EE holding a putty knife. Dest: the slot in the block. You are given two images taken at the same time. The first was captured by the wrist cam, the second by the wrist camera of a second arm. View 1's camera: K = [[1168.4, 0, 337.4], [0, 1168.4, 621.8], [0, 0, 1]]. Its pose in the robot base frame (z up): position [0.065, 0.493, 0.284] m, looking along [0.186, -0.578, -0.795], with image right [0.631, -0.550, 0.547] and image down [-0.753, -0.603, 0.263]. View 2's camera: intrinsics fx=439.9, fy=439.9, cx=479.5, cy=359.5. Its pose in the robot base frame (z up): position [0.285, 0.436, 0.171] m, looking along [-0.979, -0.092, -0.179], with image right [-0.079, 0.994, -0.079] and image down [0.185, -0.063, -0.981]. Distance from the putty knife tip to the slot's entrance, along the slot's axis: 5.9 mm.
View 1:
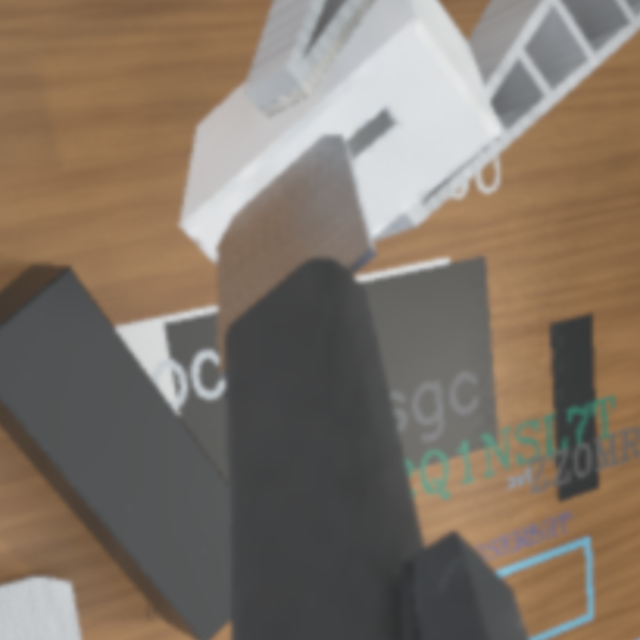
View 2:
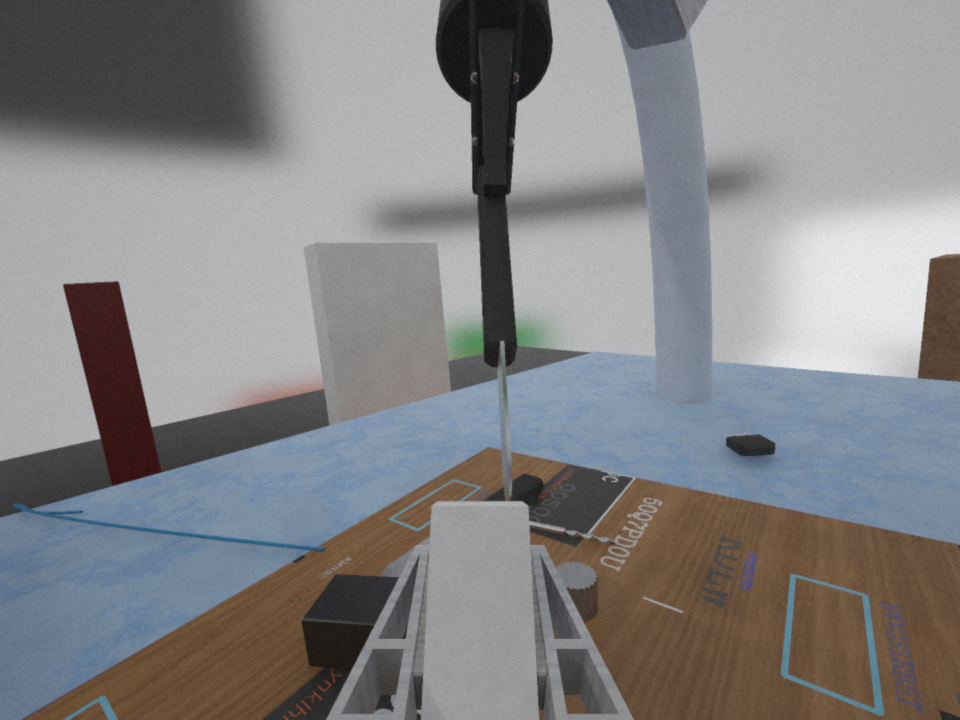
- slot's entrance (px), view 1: [323, 174]
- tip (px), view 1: [278, 177]
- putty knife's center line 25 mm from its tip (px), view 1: [285, 238]
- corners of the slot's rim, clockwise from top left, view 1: [253, 221], [384, 109], [397, 125], [266, 235]
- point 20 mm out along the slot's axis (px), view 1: [325, 221]
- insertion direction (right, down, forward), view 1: [-0.03, -0.67, 0.74]
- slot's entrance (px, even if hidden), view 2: [489, 517]
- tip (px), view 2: [508, 500]
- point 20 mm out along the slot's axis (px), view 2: [488, 453]
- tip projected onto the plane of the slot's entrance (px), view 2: [509, 519]
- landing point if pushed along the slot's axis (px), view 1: [278, 164]

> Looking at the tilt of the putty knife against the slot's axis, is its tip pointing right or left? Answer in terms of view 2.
right

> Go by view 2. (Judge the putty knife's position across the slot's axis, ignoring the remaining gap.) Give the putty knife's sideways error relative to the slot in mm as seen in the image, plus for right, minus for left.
+6.3 mm

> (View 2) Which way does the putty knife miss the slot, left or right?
right

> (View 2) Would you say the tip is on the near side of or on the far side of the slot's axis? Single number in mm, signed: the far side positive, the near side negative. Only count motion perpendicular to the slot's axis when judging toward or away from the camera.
+5.0

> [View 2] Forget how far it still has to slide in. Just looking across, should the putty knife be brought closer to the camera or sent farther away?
closer

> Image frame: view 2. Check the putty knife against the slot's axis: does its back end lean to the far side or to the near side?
near side

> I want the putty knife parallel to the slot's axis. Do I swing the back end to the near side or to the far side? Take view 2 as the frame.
far side

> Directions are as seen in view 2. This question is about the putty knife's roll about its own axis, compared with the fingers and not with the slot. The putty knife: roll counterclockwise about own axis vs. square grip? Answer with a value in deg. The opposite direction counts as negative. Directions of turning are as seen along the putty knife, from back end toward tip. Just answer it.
-0.1
